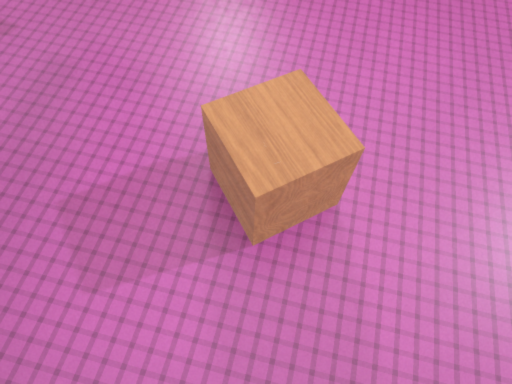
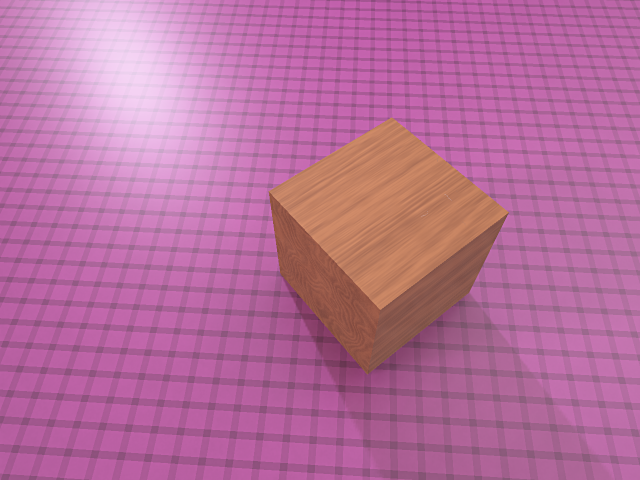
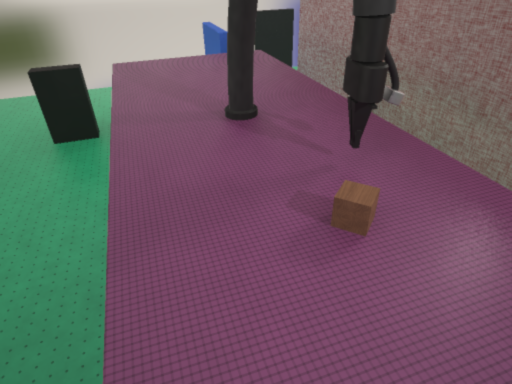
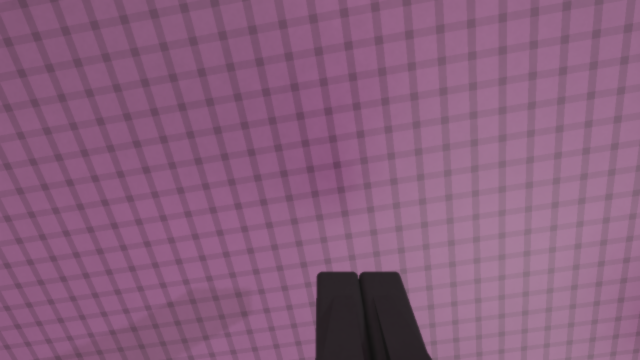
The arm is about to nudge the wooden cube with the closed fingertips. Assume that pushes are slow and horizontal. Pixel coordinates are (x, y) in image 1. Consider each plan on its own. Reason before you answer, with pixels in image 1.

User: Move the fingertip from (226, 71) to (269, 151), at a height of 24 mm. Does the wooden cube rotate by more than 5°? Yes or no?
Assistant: Center of mass: (276, 159)
The line of the push goes through the center of mass.
That leaves almost no lever to turn it.
Answer: No

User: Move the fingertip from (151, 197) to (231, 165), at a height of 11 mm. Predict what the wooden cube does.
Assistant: Center of mass: (276, 159)
Looking along the push, its line passes 16 mm left of the center of mass.
Pushing on the left turns it clockwise.
Answer: It slides, and turns clockwise by about 25° (seen from above).

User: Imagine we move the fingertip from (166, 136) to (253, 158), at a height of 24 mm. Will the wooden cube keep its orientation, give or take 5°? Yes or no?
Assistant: Center of mass: (276, 159)
The line of the push goes through the center of mass.
That leaves almost no lever to turn it.
Answer: Yes
